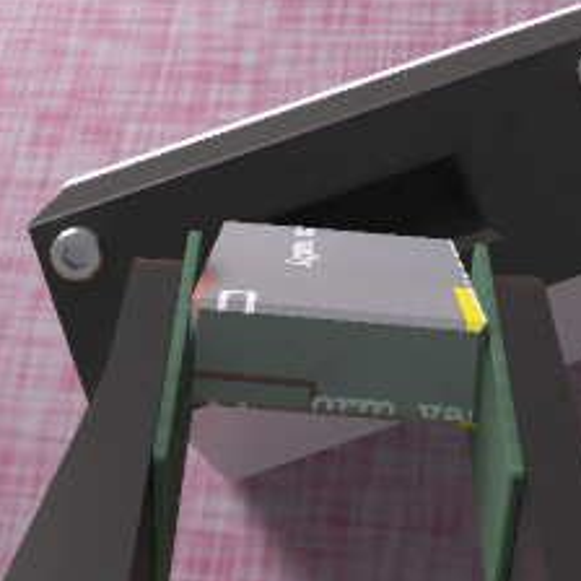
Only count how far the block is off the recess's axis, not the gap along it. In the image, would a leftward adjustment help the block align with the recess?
No

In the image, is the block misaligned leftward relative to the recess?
Yes

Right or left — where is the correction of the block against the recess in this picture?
Right

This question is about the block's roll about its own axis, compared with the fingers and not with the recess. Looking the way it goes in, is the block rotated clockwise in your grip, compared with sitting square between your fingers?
Yes

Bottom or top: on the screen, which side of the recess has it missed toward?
bottom

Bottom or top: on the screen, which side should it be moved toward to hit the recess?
top

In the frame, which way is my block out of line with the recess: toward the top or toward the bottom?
bottom

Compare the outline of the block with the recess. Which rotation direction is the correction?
Counterclockwise

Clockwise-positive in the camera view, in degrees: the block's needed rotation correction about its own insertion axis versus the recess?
-24°
